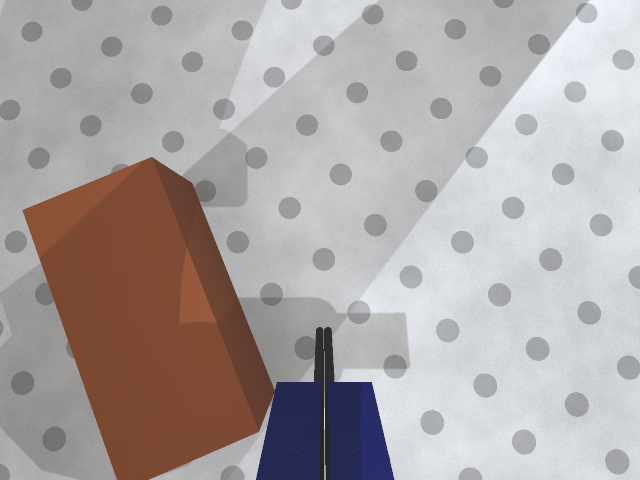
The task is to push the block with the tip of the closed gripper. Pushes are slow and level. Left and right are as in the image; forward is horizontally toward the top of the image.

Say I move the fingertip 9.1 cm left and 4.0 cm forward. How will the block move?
It slides, and turns counterclockwise by about 25° (seen from above).

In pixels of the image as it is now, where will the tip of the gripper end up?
(113, 244)

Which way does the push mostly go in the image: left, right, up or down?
left

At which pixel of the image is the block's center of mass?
(162, 310)

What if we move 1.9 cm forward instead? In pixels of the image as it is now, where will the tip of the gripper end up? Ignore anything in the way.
(323, 294)

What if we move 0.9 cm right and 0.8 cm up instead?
(345, 343)

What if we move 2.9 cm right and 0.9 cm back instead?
(393, 360)

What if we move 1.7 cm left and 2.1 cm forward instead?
(282, 288)
